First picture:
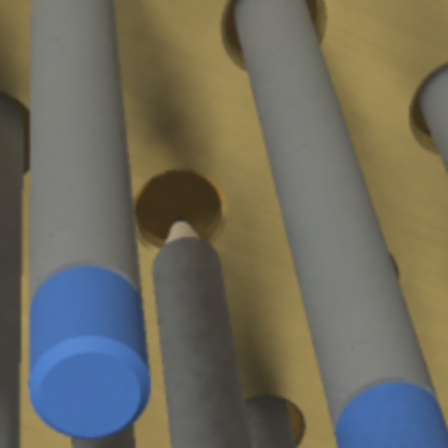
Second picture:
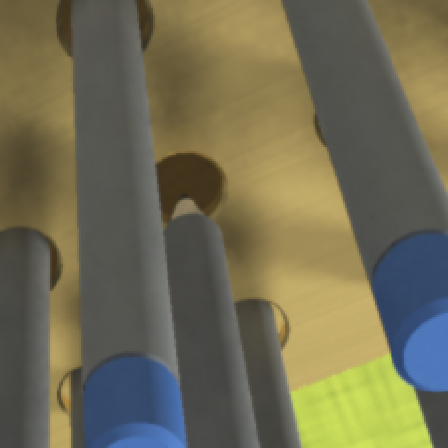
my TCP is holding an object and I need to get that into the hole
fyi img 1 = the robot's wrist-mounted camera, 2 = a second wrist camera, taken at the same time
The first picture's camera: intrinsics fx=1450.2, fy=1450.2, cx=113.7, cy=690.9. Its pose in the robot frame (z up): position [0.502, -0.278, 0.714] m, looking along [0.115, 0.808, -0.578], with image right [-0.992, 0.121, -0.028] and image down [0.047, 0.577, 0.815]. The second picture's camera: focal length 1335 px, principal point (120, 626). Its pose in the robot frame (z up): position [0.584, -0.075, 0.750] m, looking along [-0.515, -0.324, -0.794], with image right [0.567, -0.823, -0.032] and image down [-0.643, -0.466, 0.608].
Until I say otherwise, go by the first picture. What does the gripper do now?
It's lined up and straight, so guide it straight in.
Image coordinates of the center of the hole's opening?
(178, 214)
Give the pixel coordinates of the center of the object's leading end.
(179, 219)
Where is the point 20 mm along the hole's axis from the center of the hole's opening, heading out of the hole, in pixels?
(187, 276)
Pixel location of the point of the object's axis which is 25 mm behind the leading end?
(190, 298)
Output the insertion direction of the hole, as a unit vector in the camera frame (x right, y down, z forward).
[-0.04, -0.72, 0.69]
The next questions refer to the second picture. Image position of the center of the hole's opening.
(183, 192)
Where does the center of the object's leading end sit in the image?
(184, 196)
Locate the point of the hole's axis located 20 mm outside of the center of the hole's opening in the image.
(191, 249)
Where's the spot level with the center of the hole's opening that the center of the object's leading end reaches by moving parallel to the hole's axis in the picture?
(183, 192)
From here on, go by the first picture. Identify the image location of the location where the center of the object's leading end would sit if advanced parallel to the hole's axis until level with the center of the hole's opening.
(178, 214)
